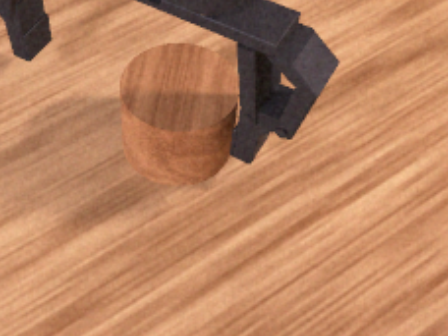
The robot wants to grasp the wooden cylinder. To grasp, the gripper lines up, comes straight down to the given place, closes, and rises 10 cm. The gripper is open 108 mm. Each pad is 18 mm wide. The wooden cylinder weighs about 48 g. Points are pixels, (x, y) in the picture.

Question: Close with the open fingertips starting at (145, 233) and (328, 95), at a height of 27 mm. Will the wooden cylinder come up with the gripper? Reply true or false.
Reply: false
